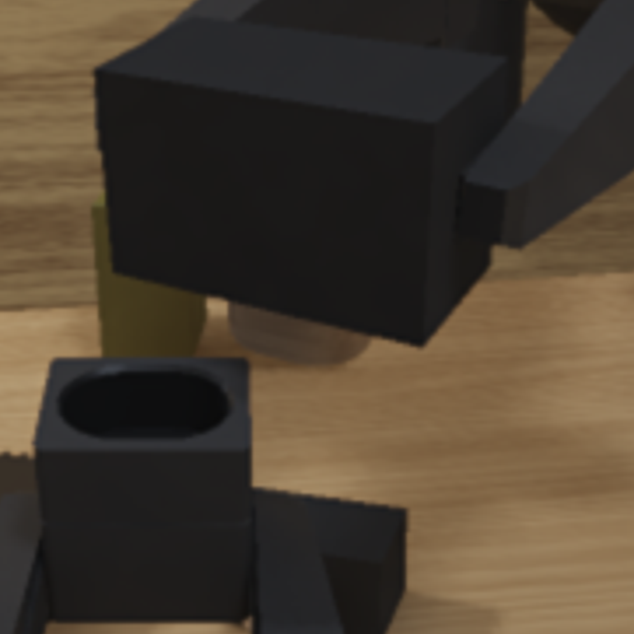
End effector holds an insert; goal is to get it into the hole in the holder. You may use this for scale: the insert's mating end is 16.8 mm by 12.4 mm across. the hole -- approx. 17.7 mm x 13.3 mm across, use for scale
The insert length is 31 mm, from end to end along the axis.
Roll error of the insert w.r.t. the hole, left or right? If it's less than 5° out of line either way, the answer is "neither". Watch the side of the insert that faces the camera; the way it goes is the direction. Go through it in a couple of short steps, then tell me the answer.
Across its tip, its midline runs from (240, 318) to (364, 350)
Matched to the hole, that would run from (231, 336) to (370, 331)
So it's rolled about 30° left
Answer: left

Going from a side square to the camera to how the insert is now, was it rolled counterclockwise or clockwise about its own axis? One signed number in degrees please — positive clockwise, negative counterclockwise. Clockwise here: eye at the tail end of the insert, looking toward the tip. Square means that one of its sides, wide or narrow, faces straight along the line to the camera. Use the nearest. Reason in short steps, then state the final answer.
Across its tip, its midline runs from (240, 318) to (364, 350)
Square to the camera, that would run from (231, 334) to (371, 333)
So it's rolled about 27° clockwise
Answer: 27

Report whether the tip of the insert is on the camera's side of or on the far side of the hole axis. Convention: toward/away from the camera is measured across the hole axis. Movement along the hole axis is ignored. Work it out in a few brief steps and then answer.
Tip at (301, 334), hole at (146, 400)
Gap along the axis ≈ 1.1 mm
Pushed straight in, it lands at (300, 342)
Its miss has a component of 58.1 px away from the camera
Scale that way ≈ 4.89 px/mm
Offset = 58.1 / 4.89 = 11.9 mm
Answer: far side

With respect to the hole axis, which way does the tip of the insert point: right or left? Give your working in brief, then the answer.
Tip at (301, 334)
30 mm back along its center line: (299, 76)
If it were straight, that would be at (310, 76)
The difference has a component of 11.3 px left
At about 9.98 px/mm, that's 11.3 / 9.98 = 1.1 mm
Its tail end leans asin(1.1 / 30) = 2° that way, so its tip points right
Answer: right
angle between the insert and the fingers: 91°
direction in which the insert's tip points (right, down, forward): [0.04, 0.85, 0.53]
